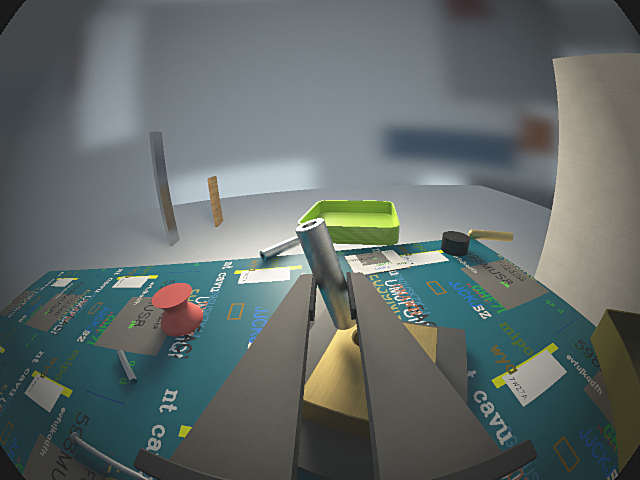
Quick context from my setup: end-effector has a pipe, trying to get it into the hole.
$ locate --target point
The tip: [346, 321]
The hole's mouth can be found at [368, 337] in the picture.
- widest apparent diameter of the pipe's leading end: 25 px
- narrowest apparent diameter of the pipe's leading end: 16 px
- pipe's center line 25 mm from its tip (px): [332, 284]
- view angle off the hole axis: 45 degrees
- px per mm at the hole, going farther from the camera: 1.3
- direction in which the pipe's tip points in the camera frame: [0.33, 0.89, 0.32]
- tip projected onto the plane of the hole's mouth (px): [346, 331]
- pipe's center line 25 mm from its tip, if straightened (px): [346, 282]
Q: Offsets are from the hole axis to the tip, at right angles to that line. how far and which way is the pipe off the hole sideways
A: 12.5 mm left
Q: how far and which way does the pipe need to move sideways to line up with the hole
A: 12.5 mm right
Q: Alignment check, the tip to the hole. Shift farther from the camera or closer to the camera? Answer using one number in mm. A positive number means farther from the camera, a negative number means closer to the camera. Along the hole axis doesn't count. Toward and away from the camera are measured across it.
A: -3.7
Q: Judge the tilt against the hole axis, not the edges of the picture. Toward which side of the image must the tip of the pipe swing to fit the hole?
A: Left
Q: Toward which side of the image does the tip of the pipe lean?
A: Right
